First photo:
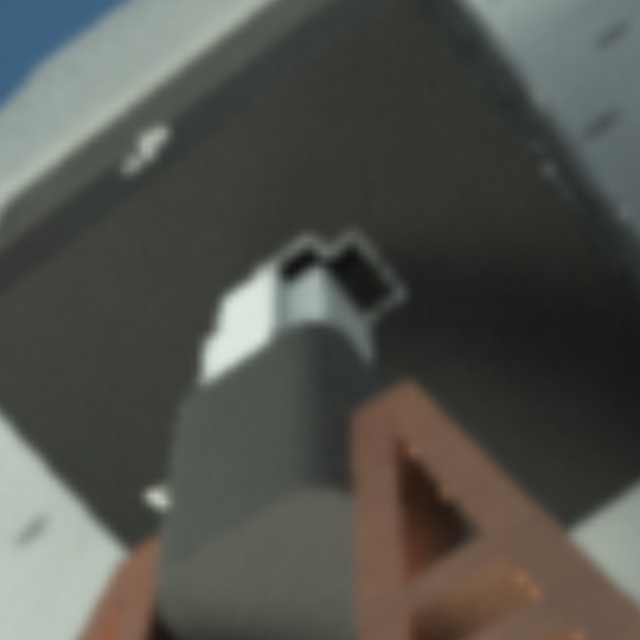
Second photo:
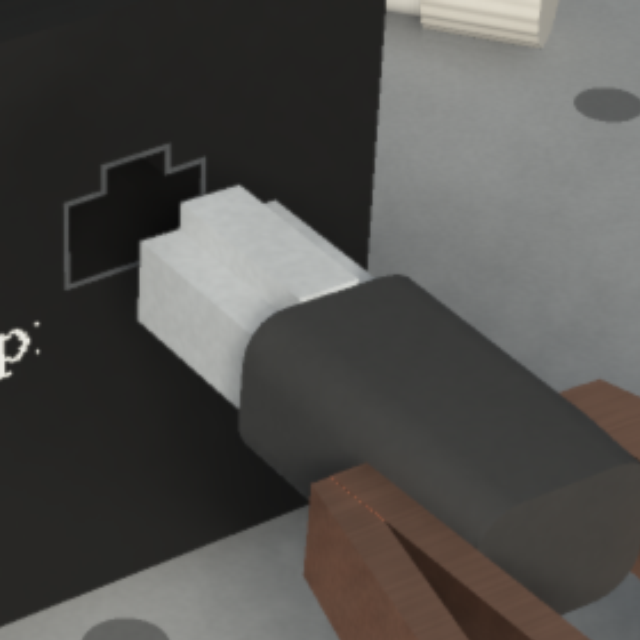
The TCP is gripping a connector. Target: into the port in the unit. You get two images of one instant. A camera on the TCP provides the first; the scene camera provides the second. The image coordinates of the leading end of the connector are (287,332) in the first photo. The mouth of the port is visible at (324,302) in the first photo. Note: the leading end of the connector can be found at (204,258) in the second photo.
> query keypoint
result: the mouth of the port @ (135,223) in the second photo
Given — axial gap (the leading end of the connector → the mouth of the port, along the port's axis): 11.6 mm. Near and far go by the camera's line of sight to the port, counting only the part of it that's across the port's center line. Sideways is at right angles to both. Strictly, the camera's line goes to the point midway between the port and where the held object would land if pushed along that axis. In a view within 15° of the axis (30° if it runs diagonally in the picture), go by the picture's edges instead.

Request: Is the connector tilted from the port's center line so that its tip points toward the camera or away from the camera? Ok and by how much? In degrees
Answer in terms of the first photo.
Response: 0°

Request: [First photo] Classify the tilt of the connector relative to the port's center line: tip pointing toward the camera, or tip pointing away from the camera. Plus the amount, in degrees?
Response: 0°

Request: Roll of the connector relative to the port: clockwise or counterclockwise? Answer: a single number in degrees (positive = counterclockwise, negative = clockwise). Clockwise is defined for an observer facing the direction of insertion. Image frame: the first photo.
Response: -2

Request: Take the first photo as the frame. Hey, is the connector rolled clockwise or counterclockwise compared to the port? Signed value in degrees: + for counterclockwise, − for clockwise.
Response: -2

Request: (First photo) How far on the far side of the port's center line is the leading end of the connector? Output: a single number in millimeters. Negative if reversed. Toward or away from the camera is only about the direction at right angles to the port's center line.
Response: -2.1

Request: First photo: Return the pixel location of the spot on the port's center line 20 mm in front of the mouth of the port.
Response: (329,396)

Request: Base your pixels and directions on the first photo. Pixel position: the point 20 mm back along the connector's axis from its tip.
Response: (286,440)

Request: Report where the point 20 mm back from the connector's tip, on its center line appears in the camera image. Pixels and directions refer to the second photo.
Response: (367,394)

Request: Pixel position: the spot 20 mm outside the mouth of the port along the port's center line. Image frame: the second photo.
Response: (284,349)

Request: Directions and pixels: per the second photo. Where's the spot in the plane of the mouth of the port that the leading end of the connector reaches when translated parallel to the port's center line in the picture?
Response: (119,187)

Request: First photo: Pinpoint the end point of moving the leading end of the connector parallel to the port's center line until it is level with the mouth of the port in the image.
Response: (287,282)
